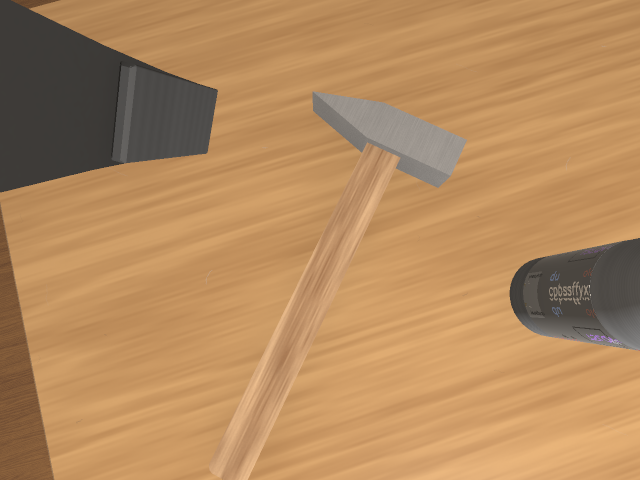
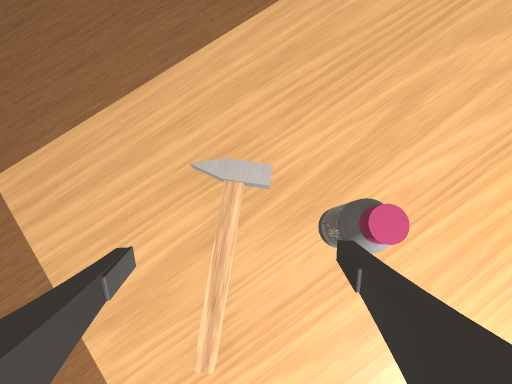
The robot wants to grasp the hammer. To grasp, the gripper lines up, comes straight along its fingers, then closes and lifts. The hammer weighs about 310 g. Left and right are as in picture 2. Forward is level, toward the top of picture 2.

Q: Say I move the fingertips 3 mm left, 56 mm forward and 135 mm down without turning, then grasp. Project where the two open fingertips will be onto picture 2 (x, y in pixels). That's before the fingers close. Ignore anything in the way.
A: [194, 189] and [290, 186]

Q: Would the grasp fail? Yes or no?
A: Yes
